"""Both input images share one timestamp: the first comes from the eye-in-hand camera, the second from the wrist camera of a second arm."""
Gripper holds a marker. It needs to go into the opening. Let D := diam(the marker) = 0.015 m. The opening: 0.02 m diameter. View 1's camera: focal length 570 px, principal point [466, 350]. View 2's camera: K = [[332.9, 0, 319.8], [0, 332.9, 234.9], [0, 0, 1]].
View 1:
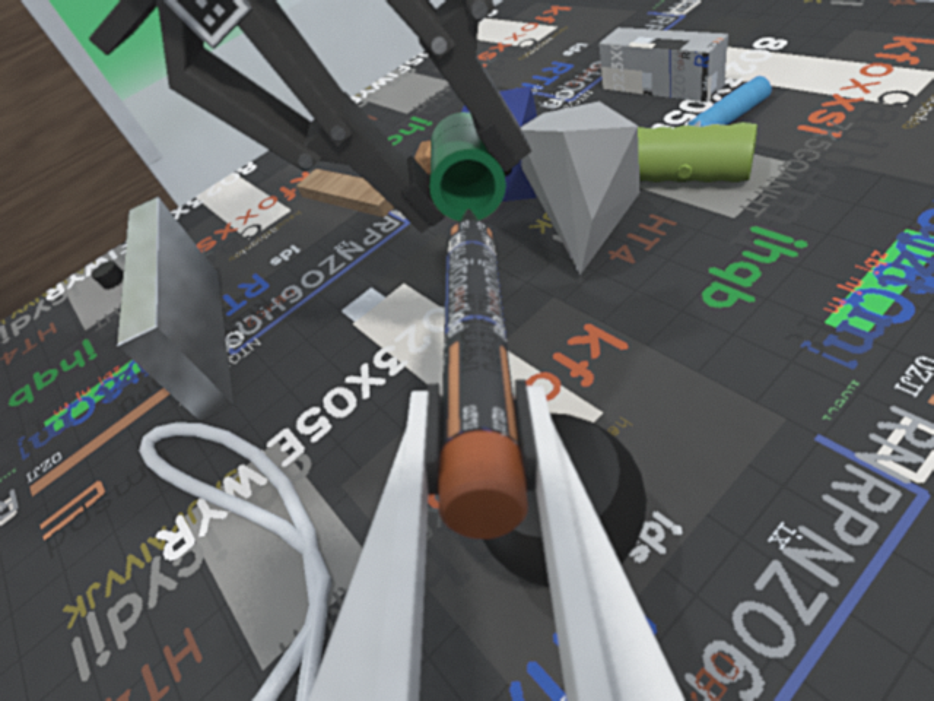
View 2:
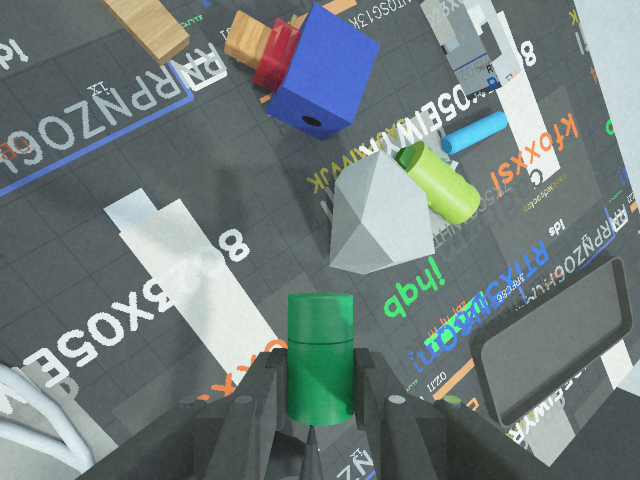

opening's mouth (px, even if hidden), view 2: [320, 410]
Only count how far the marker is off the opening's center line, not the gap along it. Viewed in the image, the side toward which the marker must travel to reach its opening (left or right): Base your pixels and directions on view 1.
Right
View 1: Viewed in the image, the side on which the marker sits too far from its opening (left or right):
Left
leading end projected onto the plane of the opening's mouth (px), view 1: [467, 202]
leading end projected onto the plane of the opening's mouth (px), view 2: [311, 406]
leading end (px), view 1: [468, 210]
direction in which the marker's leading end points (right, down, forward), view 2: [0.01, -0.99, 0.16]
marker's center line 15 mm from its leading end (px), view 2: [311, 465]
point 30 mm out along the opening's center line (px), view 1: [472, 222]
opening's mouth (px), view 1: [467, 187]
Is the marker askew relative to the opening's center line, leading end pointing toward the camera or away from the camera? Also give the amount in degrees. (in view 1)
away, 1.8°
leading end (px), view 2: [311, 425]
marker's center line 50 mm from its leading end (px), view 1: [471, 279]
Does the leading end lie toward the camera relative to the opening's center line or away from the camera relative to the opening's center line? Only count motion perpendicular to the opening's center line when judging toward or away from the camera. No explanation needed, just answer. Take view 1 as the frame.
away
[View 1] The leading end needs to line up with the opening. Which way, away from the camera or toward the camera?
toward
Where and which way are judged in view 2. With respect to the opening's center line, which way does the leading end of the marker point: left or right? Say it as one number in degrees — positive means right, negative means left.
0.5
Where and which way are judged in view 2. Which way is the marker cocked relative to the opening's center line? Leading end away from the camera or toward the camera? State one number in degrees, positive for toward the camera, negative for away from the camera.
-2.4
